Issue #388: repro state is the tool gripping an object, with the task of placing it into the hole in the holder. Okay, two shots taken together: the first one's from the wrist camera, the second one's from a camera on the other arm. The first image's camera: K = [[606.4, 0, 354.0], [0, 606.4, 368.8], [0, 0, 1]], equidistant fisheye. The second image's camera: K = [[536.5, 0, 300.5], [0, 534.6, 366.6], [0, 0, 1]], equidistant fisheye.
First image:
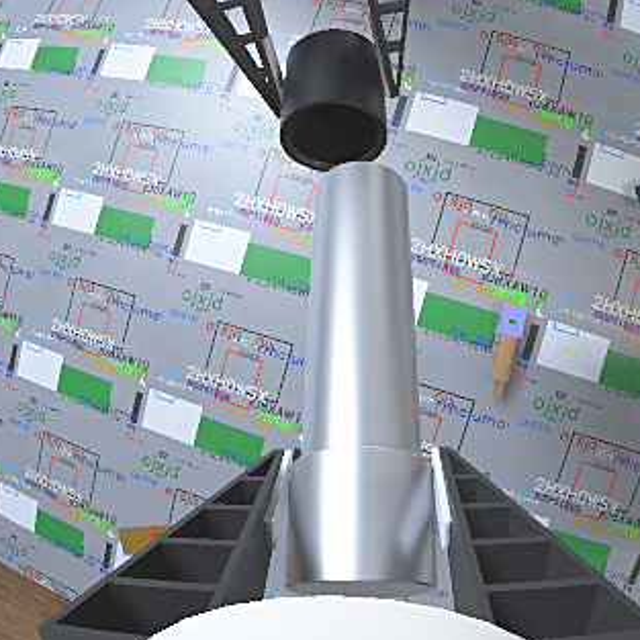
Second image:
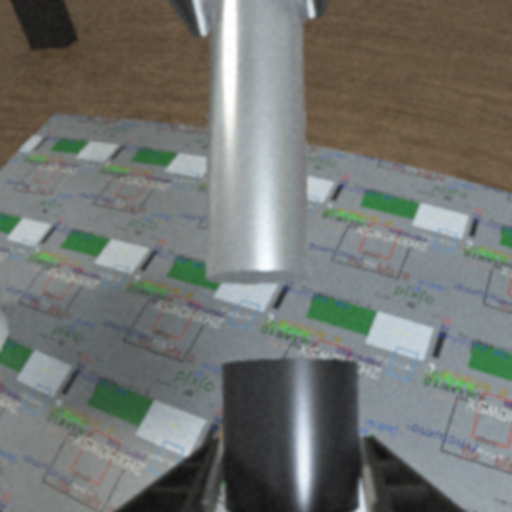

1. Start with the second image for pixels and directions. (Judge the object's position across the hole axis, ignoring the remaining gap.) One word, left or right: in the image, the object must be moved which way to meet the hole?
right
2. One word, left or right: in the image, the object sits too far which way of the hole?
left
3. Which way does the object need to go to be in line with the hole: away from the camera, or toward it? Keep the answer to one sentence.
It needs to go toward the camera.
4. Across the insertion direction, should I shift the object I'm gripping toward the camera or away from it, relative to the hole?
I should shift it toward the camera.
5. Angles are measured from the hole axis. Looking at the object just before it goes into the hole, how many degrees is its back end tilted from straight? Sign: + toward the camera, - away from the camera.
+6°
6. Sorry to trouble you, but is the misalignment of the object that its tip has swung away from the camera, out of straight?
Yes
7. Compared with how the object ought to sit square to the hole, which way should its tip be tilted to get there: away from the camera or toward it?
Toward it
